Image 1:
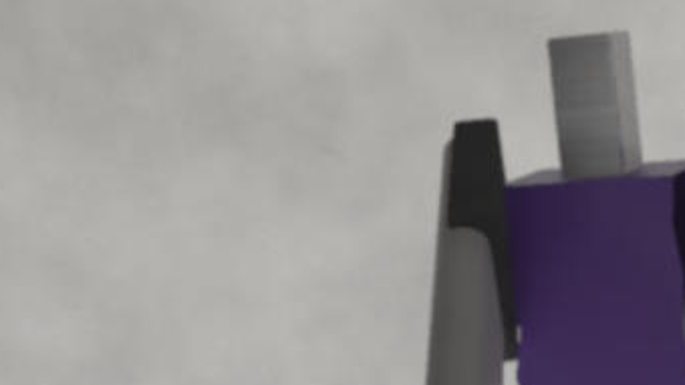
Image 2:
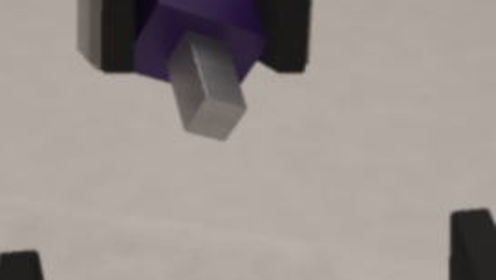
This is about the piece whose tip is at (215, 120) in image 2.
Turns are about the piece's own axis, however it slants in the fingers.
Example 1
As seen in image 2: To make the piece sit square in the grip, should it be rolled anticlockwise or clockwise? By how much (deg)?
anticlockwise, 20°

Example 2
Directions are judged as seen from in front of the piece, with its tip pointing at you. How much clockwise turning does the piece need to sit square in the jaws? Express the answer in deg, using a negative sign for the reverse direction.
-20

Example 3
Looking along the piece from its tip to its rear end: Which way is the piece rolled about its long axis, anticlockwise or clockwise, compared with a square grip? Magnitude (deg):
clockwise, 20°

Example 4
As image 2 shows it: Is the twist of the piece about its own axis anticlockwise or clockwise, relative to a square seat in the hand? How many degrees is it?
clockwise, 20°
